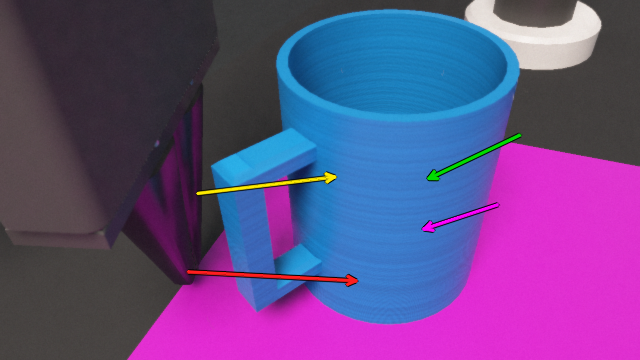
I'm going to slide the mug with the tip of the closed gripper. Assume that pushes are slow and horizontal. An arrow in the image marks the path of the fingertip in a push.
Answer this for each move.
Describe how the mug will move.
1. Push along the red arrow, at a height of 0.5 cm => It slides, and turns counterclockwise by about 15° (seen from above).
